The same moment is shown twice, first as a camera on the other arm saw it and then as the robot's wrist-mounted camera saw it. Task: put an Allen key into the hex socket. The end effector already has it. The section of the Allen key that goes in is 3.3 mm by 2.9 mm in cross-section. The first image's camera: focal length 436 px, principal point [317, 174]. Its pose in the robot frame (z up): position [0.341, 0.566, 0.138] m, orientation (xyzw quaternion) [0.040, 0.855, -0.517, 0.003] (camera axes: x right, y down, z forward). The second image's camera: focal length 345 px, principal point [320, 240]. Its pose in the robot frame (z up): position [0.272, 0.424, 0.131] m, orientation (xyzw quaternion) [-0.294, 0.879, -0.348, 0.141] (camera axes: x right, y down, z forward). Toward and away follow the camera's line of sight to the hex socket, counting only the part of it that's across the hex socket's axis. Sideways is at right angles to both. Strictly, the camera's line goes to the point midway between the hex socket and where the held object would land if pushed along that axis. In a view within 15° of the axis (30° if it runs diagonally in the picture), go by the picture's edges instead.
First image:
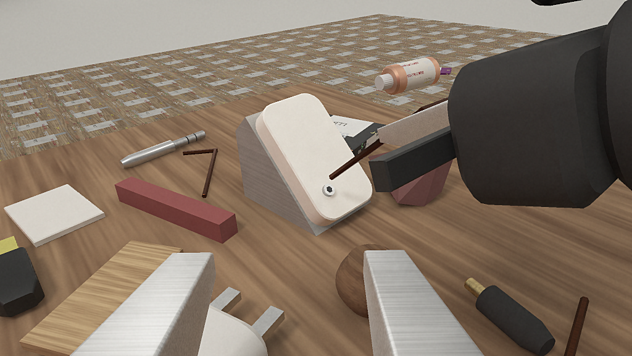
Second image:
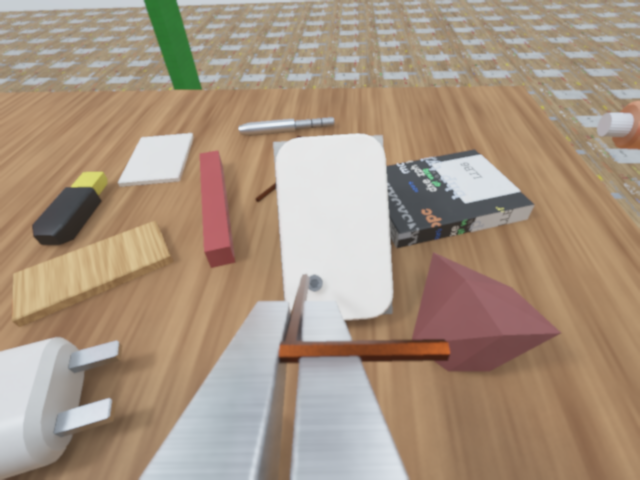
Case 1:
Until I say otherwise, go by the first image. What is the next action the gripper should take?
Turn the Allen key 3 deg counterclockwise, as seen from its back end. Shift the Allen key 4 mm down in the image and 3 mm farther from the camera. Then guide it straight in.
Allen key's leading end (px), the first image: [331, 177]
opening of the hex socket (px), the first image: [329, 189]
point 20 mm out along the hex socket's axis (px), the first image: [349, 174]
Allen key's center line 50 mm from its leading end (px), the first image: [391, 133]
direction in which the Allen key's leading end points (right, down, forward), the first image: [-0.49, 0.37, 0.79]
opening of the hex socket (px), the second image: [314, 283]
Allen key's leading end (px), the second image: [305, 277]
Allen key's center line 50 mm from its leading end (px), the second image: [297, 316]
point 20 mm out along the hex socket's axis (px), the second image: [313, 293]
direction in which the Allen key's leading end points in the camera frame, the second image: [-0.01, -0.06, 1.00]
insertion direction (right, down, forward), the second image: [-0.01, -0.04, 1.00]
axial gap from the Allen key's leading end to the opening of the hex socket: 10 mm
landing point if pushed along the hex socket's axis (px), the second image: [305, 273]
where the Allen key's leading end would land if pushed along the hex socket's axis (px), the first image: [321, 184]
